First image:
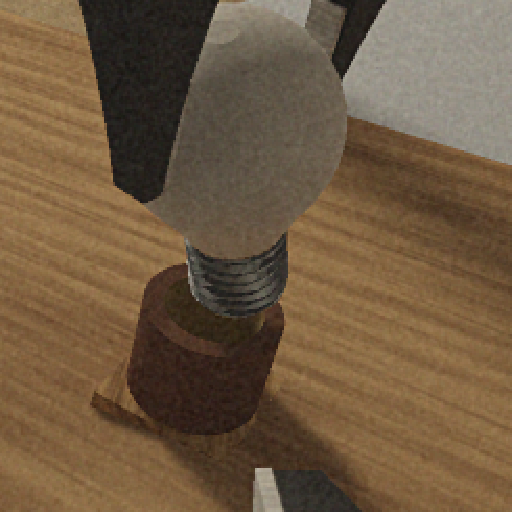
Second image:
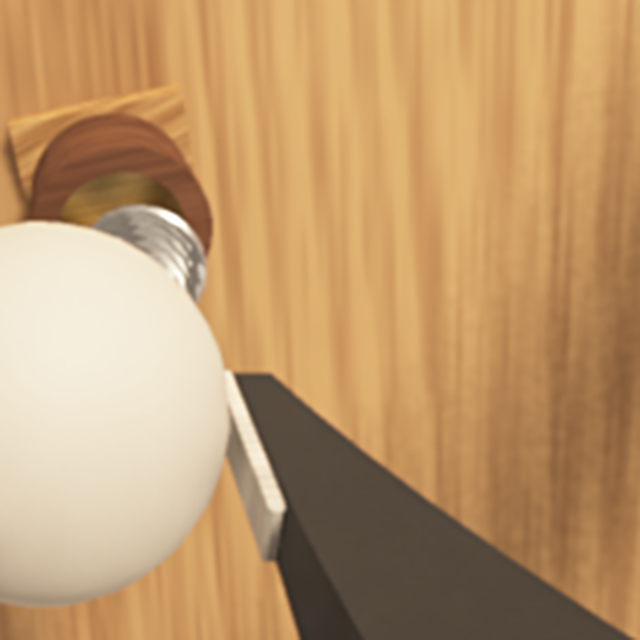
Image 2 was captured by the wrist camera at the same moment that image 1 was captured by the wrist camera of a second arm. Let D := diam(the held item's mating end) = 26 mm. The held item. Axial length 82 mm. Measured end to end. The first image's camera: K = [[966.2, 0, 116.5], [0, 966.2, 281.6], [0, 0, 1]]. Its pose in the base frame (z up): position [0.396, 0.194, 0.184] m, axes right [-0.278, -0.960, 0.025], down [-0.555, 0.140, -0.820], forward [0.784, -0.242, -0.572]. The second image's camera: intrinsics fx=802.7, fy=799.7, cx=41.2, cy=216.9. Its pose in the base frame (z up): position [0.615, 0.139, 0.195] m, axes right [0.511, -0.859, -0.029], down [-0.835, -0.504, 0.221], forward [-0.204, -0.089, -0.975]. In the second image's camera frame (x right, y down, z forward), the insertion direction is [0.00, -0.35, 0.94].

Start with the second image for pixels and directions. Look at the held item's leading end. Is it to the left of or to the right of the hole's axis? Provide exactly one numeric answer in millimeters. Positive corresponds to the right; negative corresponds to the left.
3.0
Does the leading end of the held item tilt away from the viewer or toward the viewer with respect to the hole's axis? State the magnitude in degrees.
away, 9 deg
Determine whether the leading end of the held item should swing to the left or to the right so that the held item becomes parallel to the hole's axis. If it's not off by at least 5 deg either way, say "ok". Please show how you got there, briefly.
Leading end at (144, 264)
50 mm back along its center line: (58, 382)
If it were straight, that would be at (187, 407)
The difference has a component of 118.2 px to the left
At about 6.98 px/mm, that's 118.2 / 6.98 = 16.9 mm
Its back end leans asin(16.9 / 50) = 20° that way, so its leading end points to the right
Answer: left
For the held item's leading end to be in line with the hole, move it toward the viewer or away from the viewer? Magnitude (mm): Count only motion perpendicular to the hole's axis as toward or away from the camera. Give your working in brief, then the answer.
The second image: leading end at (144, 264), hole at (121, 234)
The first image: leading end at (238, 280), hole at (214, 307)
Let g be the gap along the axis, d the offset away from the second image's camera, and s the offset to the right in the second image
s ≈ 3.0 mm
In the second image it looks 6.9 mm out along the axis: 0.38 g + 0.92 d - 0.02 s = 6.9
In the first image it looks 8.6 mm out along the axis: 0.78 g - 0.14 d + 0.61 s = 8.6
Solving: g = 9.3 mm, d = 3.7 mm
Answer: toward, 3.7 mm
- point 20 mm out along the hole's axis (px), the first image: (230, 248)
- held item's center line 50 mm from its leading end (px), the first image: (229, 145)
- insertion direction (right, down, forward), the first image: [-0.14, 0.77, 0.62]
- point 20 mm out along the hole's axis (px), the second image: (131, 274)
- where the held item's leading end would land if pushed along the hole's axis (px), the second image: (139, 246)
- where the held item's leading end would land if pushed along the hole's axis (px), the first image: (231, 307)
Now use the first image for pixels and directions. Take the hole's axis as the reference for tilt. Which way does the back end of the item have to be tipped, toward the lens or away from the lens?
Away from the lens
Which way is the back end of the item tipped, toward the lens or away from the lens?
Toward the lens
